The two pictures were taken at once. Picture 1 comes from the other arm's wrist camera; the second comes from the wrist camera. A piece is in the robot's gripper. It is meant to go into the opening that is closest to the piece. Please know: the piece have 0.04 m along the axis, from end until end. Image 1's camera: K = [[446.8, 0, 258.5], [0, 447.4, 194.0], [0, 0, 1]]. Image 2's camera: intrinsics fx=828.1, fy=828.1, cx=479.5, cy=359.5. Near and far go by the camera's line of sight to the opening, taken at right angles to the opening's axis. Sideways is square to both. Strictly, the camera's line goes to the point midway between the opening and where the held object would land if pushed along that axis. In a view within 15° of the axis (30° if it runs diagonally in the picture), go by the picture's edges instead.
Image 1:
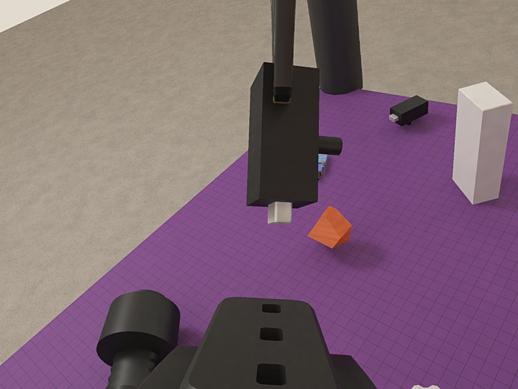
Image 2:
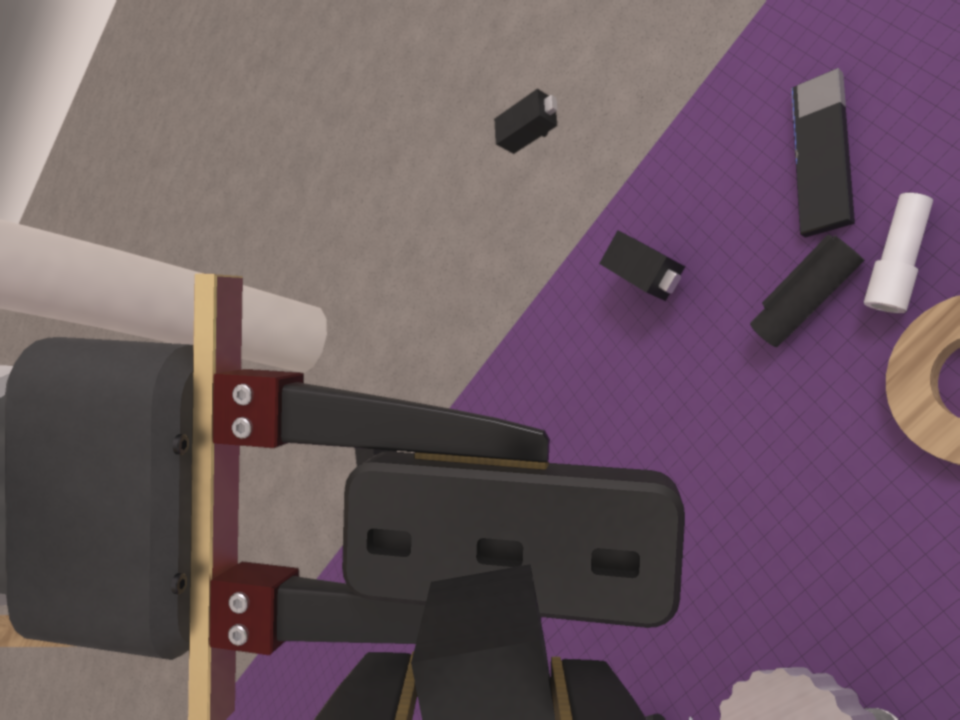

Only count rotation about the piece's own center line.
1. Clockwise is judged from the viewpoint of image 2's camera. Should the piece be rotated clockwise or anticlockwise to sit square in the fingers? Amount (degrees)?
Clockwise, 12°

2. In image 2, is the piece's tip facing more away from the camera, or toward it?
Away
